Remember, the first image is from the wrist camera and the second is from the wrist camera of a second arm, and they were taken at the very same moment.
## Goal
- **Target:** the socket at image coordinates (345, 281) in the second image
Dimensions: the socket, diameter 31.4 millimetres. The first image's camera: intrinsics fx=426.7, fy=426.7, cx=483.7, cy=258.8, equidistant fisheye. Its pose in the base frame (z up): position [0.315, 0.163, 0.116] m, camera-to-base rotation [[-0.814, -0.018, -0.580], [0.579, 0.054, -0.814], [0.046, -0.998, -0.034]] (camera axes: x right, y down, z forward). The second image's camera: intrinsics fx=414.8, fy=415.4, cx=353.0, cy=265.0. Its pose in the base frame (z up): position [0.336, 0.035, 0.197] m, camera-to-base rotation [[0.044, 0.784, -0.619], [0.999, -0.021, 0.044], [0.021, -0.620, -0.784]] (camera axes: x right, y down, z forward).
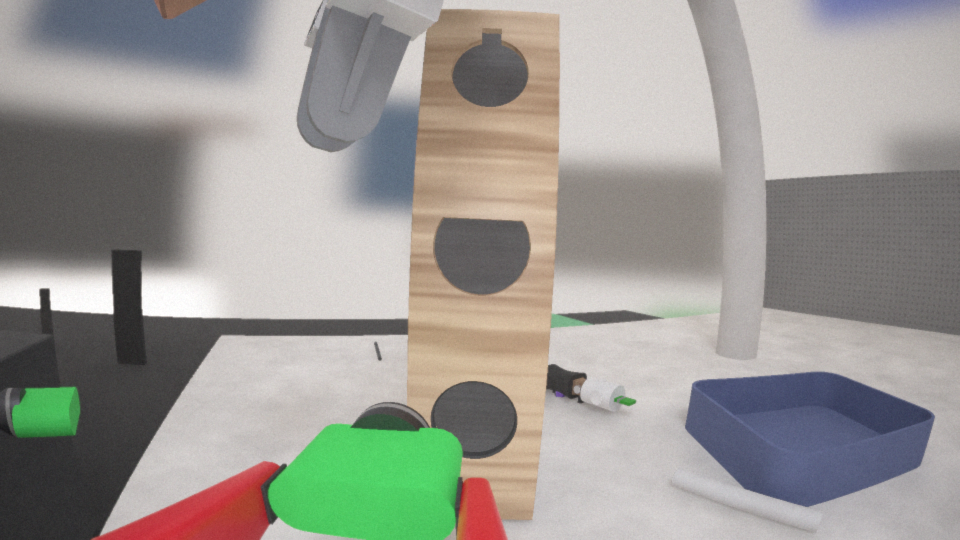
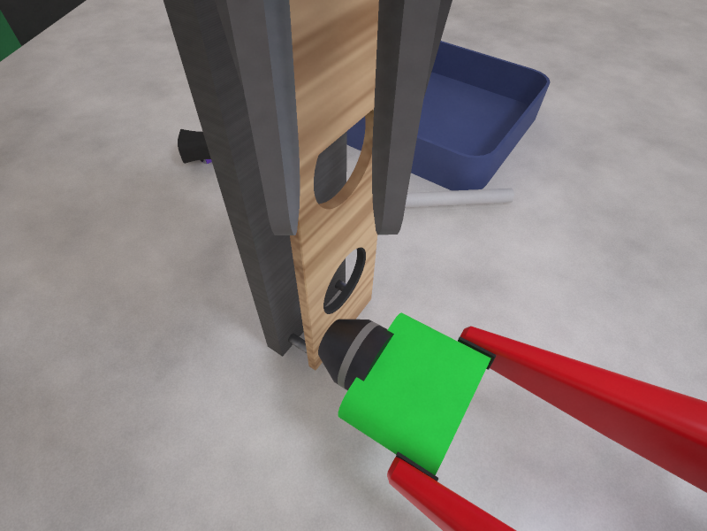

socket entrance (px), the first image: (473,421)
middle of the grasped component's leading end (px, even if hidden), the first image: (398,427)
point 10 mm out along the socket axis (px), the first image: (472,432)
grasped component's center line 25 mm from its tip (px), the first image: (384,457)
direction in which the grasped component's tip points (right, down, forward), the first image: [0.00, 0.01, 1.00]
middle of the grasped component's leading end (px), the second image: (330,338)
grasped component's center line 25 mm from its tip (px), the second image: (384,369)
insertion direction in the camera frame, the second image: [-0.83, -0.45, 0.33]
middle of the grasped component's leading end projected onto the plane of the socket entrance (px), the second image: (308,324)
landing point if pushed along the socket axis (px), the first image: (404,416)
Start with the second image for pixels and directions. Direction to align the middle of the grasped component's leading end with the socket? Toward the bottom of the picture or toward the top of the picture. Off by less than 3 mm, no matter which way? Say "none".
up
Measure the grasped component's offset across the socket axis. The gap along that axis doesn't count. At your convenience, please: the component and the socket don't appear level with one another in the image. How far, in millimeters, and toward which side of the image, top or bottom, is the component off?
Toward the bottom, 23.6 mm
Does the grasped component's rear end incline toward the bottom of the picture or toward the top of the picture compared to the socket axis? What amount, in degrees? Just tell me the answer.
2 deg up
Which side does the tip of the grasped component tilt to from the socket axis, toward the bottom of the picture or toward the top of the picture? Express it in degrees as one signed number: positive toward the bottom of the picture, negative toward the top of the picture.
2
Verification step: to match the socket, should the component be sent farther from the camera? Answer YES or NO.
YES
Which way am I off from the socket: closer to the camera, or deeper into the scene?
Closer to the camera.
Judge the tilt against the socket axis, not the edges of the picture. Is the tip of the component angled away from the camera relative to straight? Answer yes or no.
yes
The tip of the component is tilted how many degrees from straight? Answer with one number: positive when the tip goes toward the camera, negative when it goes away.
-2°
